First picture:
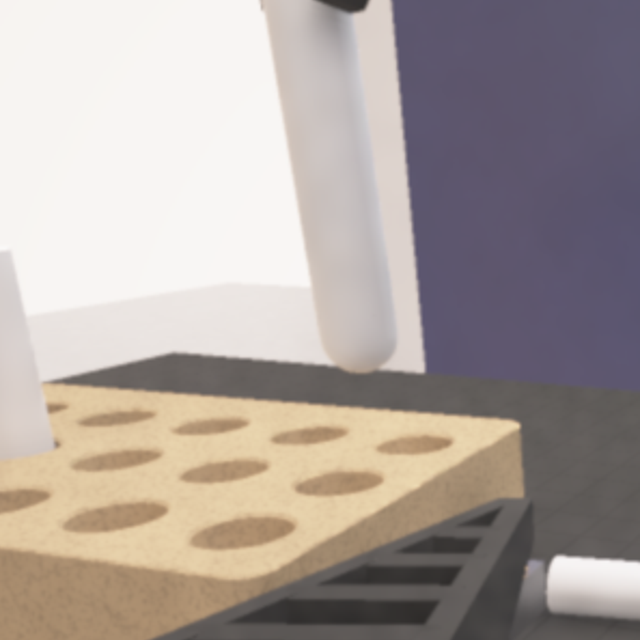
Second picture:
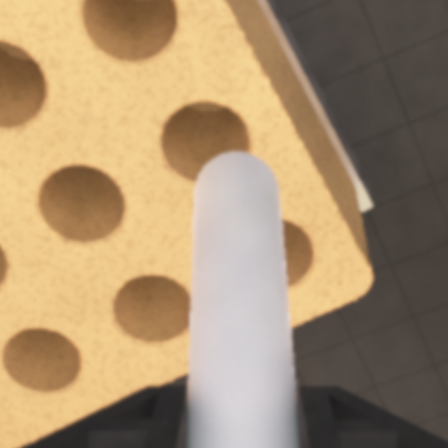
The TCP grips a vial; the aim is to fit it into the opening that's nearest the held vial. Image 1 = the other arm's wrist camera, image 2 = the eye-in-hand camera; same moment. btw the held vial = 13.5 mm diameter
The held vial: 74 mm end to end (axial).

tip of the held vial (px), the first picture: (364, 370)
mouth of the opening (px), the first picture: (339, 481)
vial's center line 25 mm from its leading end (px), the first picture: (342, 230)
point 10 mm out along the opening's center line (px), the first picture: (333, 430)
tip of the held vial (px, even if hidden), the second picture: (236, 174)
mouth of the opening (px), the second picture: (205, 144)
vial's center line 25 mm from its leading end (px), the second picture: (238, 258)
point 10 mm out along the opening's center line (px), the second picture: (204, 169)
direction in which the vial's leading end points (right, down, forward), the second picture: [-0.03, -0.62, 0.78]
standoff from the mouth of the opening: 21 mm
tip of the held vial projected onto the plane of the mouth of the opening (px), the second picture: (236, 120)
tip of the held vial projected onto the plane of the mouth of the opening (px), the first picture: (377, 481)

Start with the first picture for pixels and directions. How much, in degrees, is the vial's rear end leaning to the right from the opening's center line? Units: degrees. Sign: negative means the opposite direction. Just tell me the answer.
-2
